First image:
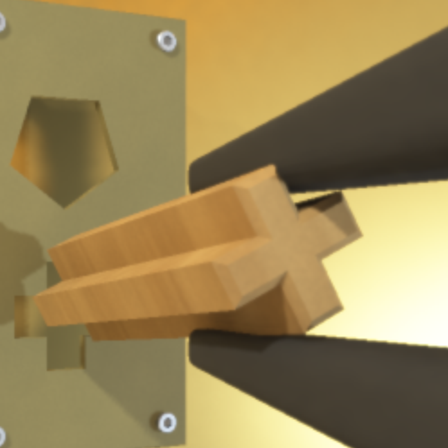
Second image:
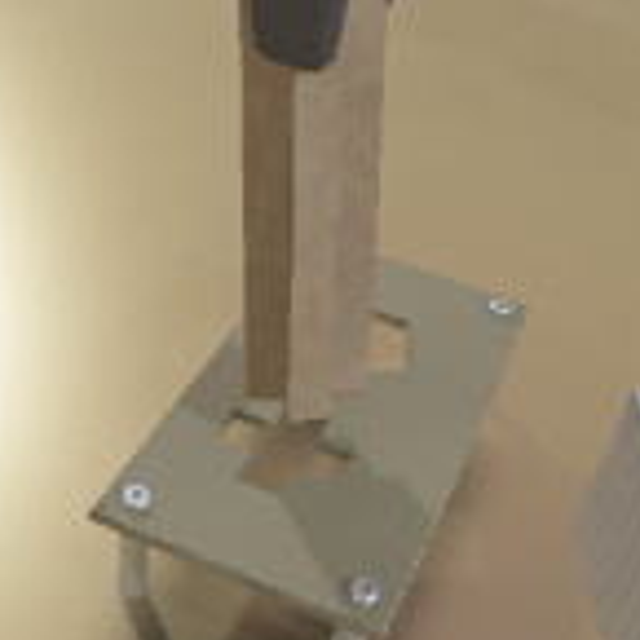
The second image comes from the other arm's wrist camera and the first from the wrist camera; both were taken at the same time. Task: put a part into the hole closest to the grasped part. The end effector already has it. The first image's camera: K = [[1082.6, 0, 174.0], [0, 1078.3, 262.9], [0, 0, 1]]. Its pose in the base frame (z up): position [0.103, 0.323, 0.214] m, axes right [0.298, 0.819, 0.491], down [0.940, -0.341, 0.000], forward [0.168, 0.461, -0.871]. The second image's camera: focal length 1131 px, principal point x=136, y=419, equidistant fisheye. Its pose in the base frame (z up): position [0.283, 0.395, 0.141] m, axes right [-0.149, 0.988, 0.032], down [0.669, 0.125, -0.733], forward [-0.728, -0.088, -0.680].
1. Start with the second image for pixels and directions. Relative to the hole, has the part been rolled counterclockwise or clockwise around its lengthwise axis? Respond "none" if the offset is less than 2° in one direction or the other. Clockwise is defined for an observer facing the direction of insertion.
counterclockwise
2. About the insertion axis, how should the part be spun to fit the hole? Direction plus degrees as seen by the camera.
CW 26°
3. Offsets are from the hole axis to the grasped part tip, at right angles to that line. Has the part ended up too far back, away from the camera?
Yes
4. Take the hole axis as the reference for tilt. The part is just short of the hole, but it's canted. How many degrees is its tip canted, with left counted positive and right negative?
-6°
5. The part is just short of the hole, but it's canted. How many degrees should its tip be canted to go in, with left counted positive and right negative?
+6°
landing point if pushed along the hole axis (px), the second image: x=297, y=425
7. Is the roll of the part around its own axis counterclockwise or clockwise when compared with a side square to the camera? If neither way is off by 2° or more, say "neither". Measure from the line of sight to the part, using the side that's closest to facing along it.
counterclockwise
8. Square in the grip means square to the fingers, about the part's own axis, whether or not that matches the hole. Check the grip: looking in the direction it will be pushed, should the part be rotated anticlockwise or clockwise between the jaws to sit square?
It should be rotated clockwise between the jaws.
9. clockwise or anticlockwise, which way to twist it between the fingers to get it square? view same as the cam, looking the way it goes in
clockwise
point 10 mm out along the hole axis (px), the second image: x=292, y=401
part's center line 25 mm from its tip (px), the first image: x=122, y=280
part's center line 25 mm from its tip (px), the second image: x=308, y=257
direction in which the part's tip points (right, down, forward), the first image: [-0.36, 0.08, 0.93]
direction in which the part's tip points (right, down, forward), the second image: [0.05, 0.82, 0.57]
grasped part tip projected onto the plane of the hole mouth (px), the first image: x=66, y=287
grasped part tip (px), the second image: x=304, y=391
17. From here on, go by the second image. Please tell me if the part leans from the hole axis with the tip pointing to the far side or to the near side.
near side
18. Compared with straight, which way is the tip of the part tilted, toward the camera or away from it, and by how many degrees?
Toward the camera, 7°
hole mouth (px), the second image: x=284, y=445
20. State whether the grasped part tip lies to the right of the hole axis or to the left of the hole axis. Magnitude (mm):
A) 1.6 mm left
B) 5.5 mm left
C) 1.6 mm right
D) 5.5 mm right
C
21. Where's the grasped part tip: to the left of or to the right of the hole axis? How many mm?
1.6 mm right
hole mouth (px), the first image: x=66, y=315
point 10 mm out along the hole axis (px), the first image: x=86, y=317
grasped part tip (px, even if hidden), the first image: x=82, y=288
